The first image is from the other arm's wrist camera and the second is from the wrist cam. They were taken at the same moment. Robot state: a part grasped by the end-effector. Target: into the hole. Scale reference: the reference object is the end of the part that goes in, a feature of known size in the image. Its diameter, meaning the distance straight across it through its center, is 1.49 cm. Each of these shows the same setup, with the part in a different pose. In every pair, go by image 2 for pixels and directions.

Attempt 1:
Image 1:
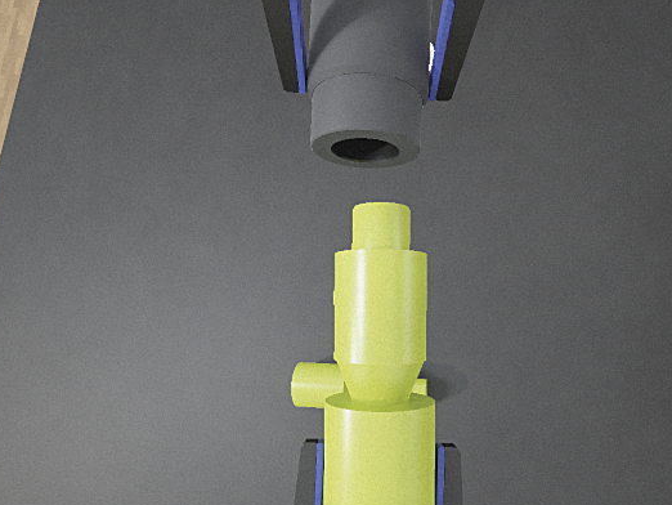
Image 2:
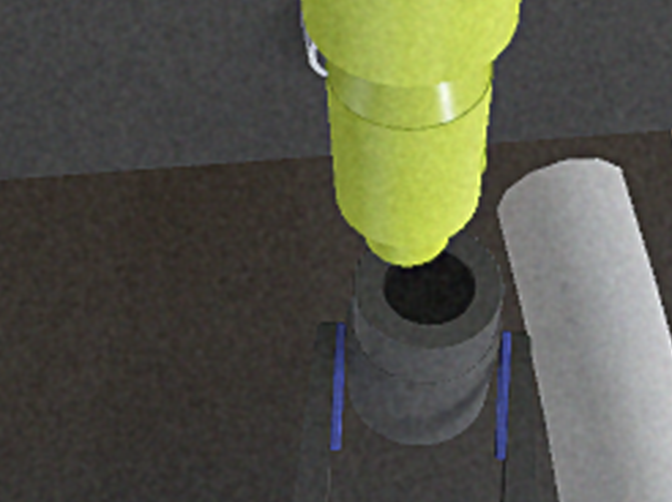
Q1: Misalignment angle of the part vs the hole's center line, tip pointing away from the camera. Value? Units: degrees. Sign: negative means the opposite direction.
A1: -1.2

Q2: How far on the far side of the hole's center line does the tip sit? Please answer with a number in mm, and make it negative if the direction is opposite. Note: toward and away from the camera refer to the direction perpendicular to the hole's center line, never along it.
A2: 1.2

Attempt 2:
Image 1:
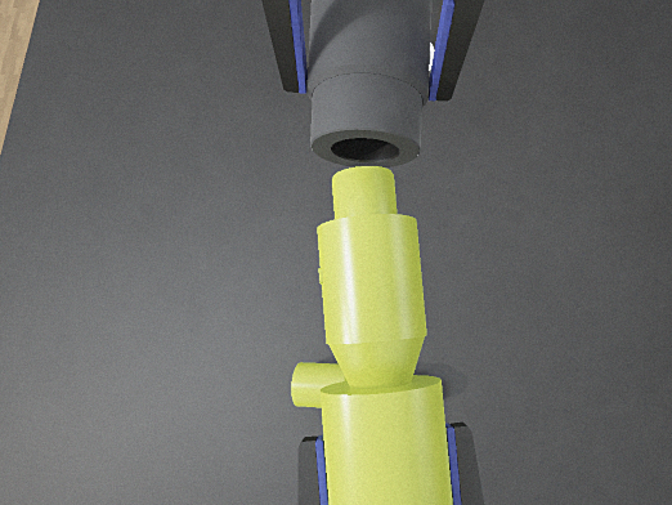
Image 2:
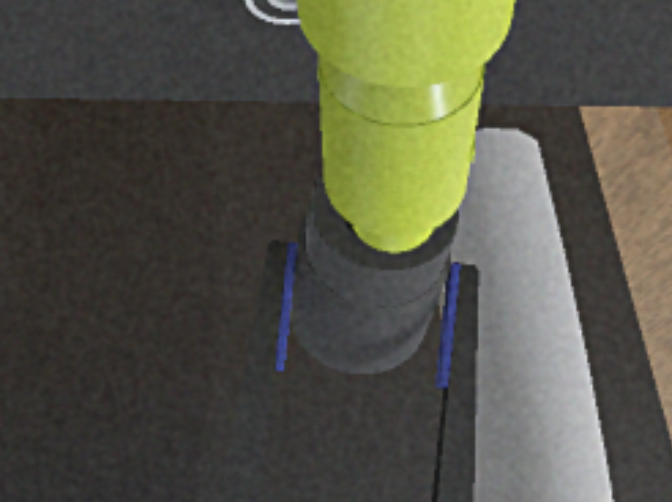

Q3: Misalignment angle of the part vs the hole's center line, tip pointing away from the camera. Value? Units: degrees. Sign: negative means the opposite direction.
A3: 1.6

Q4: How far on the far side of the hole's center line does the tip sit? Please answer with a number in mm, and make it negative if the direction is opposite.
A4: -8.3

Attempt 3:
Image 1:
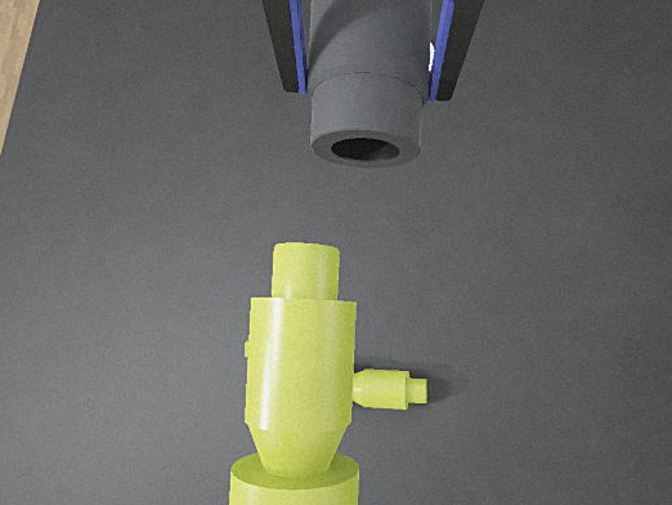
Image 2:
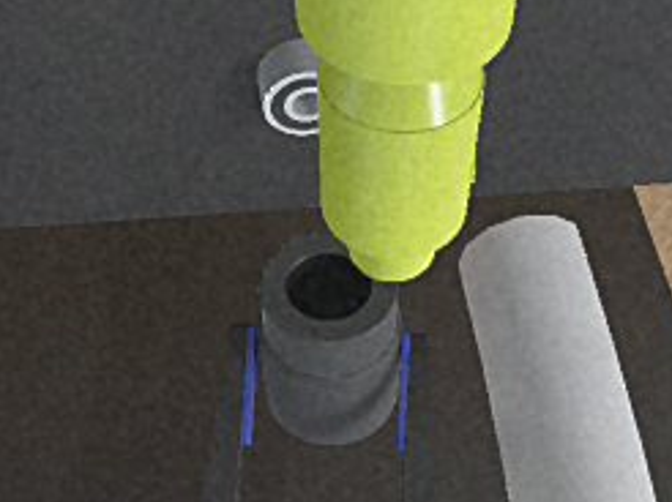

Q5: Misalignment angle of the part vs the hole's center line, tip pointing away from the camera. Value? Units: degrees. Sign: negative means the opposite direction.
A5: -0.4

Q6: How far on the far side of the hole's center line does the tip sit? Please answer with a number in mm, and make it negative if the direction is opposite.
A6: -12.5
